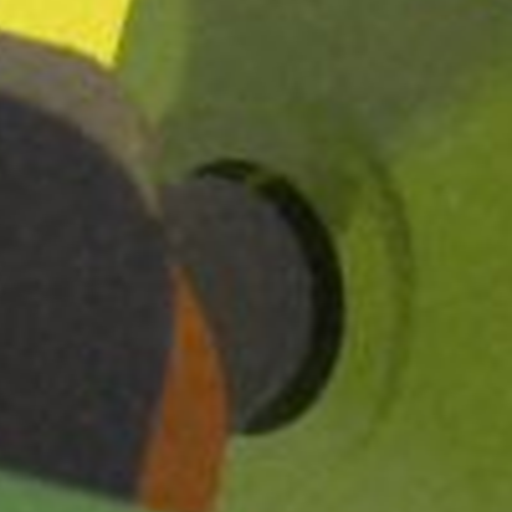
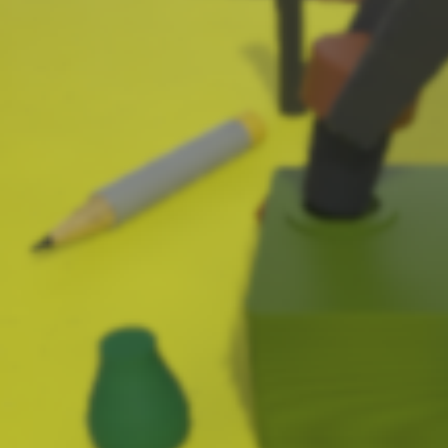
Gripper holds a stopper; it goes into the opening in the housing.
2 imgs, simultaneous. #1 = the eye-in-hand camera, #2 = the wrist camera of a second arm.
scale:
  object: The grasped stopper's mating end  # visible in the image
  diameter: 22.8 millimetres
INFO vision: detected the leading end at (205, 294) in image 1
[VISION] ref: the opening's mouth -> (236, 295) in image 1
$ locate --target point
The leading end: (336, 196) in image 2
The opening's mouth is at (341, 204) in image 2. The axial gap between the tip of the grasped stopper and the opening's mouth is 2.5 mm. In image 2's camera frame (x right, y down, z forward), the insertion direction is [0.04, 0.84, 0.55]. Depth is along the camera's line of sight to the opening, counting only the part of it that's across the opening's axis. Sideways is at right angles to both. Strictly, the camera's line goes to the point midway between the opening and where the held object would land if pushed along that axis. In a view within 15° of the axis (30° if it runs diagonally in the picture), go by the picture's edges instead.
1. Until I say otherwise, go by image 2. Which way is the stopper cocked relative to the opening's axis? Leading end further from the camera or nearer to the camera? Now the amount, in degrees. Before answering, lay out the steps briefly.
If it were straight, the stopper would be seen about 64° from end-on
It's seen about 63° from end-on
Its back end leans 64 - 63 = 1° nearer to the camera, so its leading end points further from the camera
Answer: Further, 1 degree

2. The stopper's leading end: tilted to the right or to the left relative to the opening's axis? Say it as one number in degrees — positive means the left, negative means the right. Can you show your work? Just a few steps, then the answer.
Leading end at (336, 196)
10 mm back along its center line: (343, 165)
If it were straight, that would be at (335, 164)
The difference has a component of 8.2 px to the right
At about 3.55 px/mm, that's 8.2 / 3.55 = 2.3 mm
Its back end leans asin(2.3 / 10) = 13° that way, so its leading end points to the left
Answer: 13

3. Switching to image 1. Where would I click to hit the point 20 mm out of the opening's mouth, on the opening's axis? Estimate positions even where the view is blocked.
(75, 335)

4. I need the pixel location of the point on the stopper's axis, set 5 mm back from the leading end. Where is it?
(178, 310)

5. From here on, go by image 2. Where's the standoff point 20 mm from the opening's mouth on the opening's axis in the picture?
(340, 139)

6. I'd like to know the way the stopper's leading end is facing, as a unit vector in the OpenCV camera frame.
[-0.19, 0.80, 0.56]

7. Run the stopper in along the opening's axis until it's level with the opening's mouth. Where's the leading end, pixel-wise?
(336, 204)

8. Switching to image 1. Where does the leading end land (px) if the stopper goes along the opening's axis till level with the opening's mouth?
(223, 290)
